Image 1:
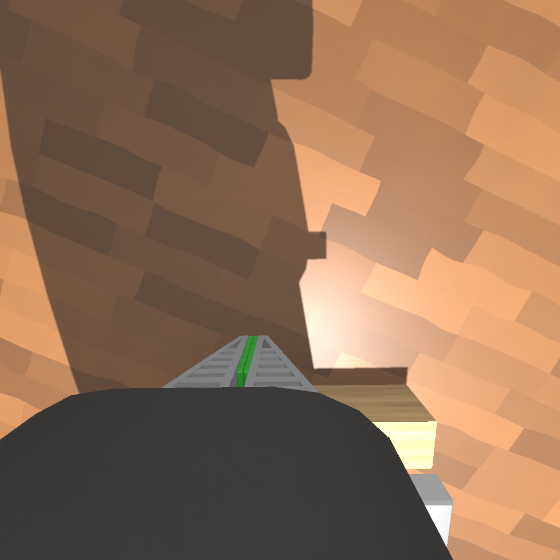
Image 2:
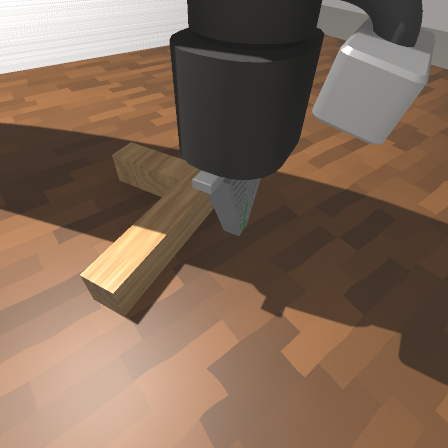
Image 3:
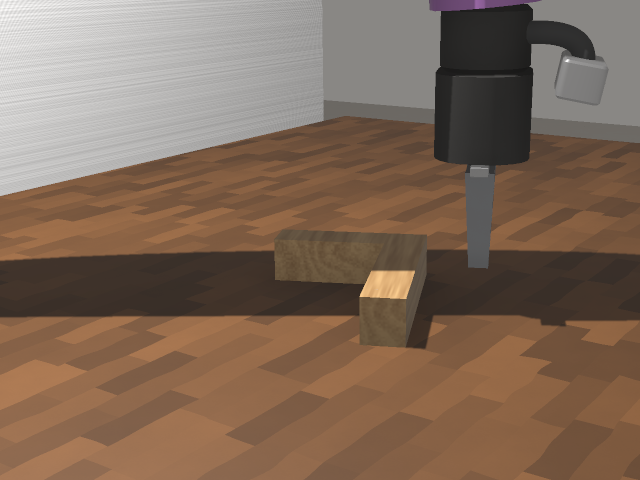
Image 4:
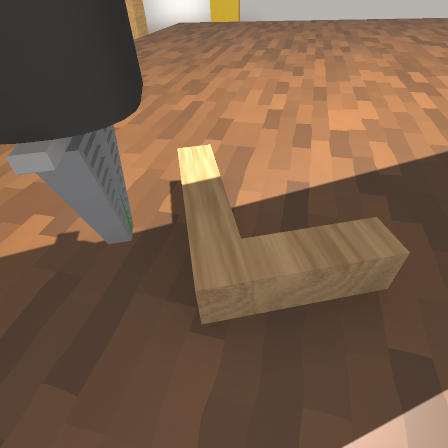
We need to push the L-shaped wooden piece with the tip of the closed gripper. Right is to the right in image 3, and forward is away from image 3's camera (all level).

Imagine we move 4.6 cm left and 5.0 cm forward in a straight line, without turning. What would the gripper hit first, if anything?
The L-shaped wooden piece
